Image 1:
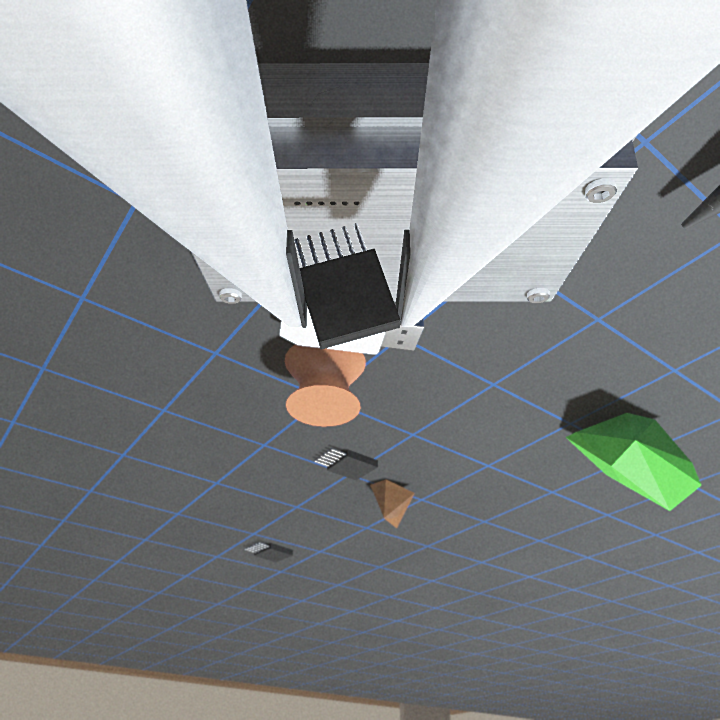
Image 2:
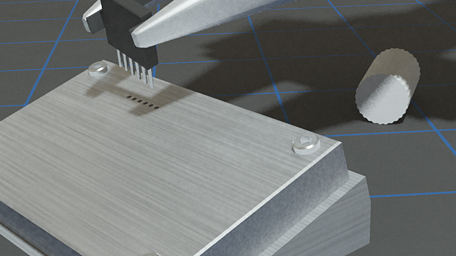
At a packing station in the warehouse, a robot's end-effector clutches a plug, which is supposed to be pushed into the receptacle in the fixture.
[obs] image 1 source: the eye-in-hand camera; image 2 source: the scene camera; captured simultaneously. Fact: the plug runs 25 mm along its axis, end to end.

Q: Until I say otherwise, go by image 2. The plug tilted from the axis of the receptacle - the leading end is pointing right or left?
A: left

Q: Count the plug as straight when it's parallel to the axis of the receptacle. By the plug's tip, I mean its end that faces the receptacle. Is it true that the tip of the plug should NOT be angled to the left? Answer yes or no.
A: yes

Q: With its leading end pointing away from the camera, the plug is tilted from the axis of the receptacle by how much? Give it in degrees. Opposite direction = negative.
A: 15

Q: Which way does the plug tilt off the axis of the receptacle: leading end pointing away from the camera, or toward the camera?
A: away

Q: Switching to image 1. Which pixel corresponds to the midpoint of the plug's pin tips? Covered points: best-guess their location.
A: (326, 232)

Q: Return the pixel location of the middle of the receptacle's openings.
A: (327, 203)

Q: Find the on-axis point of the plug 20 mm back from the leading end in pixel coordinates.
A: (353, 315)

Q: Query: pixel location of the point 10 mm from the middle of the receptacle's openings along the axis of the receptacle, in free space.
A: (326, 244)

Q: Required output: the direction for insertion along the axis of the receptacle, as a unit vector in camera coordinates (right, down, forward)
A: [0.00, -0.93, 0.36]

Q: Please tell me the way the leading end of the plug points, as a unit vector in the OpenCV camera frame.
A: [-0.29, -0.89, 0.35]

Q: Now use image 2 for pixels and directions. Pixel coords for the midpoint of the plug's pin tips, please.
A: (136, 76)

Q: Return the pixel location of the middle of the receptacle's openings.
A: (142, 101)

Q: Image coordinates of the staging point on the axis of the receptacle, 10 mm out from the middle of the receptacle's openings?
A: (131, 69)

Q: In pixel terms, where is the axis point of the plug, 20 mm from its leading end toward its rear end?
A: (126, 15)

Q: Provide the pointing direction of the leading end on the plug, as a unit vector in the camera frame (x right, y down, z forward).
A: [0.04, 0.72, 0.69]

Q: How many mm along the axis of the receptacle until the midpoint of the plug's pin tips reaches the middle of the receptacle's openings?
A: 7.6 mm

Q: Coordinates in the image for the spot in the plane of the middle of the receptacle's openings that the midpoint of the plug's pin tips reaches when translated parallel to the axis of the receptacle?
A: (145, 100)

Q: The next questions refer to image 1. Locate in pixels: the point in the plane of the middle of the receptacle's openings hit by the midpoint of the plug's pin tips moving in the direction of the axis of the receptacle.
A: (326, 201)

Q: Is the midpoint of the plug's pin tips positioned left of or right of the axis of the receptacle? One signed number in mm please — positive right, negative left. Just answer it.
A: 0.0
